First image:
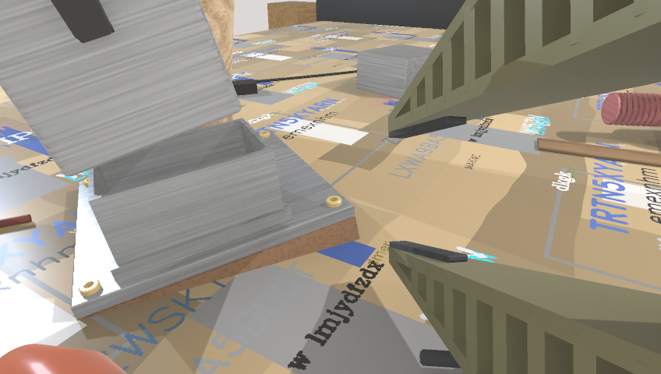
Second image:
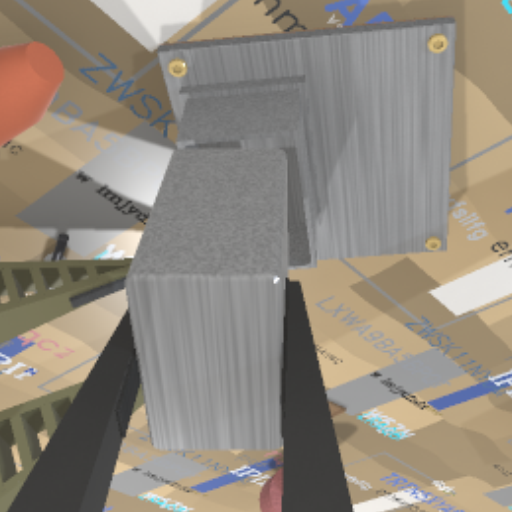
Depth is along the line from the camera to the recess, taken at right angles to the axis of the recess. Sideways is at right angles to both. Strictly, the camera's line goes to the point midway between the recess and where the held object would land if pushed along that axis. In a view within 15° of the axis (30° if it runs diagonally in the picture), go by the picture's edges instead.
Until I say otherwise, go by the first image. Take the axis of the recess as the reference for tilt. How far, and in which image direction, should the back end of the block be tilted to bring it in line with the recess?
10° to the right

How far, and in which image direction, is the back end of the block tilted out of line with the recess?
10° to the left

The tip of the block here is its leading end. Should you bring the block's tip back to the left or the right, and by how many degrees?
The left, 10°

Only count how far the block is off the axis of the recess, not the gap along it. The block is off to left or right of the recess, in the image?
Left

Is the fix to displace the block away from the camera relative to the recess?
Yes

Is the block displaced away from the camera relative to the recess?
No
